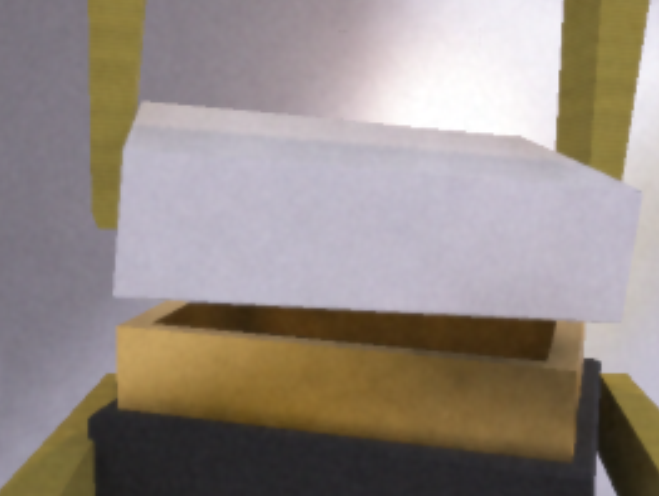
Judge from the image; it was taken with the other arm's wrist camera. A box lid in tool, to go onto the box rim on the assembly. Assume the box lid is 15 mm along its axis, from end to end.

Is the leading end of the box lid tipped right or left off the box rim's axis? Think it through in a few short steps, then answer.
Leading end at (349, 260)
10 mm back along its center line: (358, 183)
If it were straight, that would be at (351, 182)
The difference has a component of 7.1 px right
At about 7.95 px/mm, that's 7.1 / 7.95 = 0.9 mm
Its tail end leans asin(0.9 / 10) = 5° that way, so its leading end points left
=> Left
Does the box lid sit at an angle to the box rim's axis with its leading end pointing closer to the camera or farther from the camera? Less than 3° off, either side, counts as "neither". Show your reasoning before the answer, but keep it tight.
If it were straight, the box lid would be seen about 79° from end-on
It's seen about 75° from end-on
Its tail end leans 79 - 75 = 4° closer to the camera, so its leading end points farther from the camera
=> Farther
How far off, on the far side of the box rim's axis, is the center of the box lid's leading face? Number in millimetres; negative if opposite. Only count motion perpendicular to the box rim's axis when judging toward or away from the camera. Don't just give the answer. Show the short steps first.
Leading end at (349, 260), box rim at (373, 307)
Gap along the axis ≈ 5.8 mm
Pushed straight on, it lands at (348, 304)
Its miss has a component of 2.3 px farther from the camera
Scale that way ≈ 1.93 px/mm
Offset = 2.3 / 1.93 = 1.2 mm
=> 1.2
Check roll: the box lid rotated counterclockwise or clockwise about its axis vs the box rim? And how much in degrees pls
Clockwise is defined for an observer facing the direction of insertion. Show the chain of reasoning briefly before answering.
Across its leading end, its midline runs from (125, 246) to (555, 273)
Matched to the box rim, that would run from (150, 224) to (570, 299)
So it's rolled about 25° counterclockwise
=> 25° counterclockwise
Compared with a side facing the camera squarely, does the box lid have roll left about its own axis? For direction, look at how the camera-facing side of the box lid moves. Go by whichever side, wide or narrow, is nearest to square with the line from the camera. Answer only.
No
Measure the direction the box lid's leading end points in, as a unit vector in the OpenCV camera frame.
[-0.11, 0.98, 0.17]
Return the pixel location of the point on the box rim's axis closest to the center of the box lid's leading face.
(374, 262)
